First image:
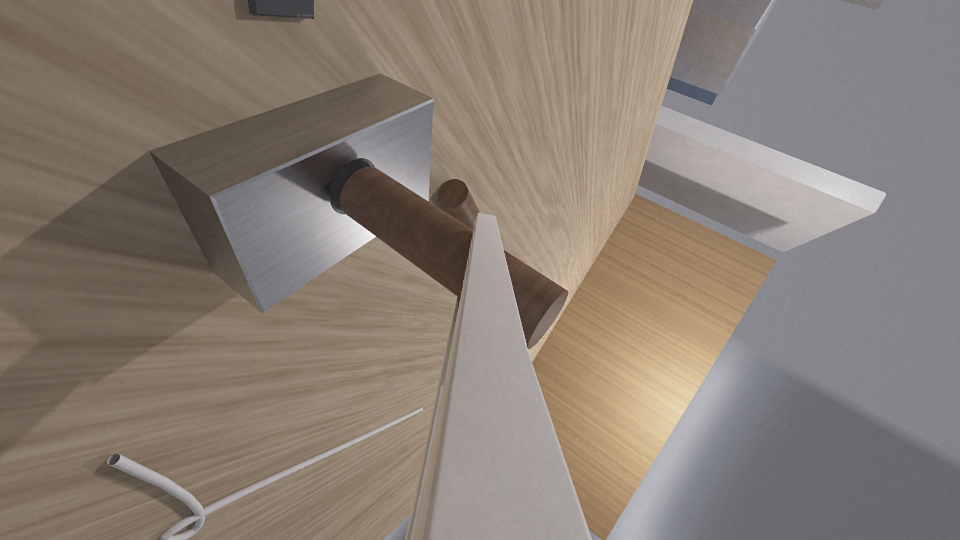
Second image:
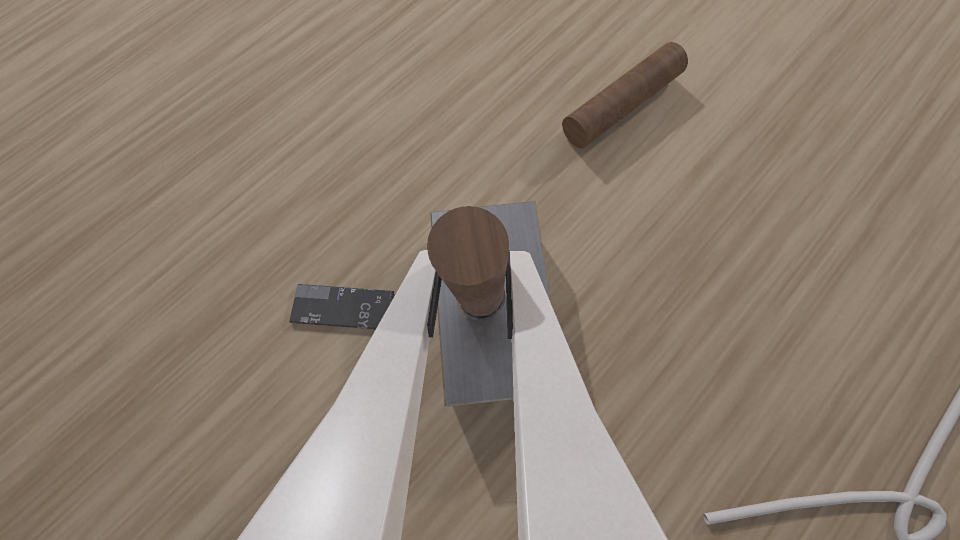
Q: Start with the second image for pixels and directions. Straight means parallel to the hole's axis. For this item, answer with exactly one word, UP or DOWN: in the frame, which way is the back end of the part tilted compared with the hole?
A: DOWN

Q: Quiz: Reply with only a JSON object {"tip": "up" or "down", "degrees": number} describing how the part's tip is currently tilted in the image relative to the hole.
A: {"tip": "up", "degrees": 4}
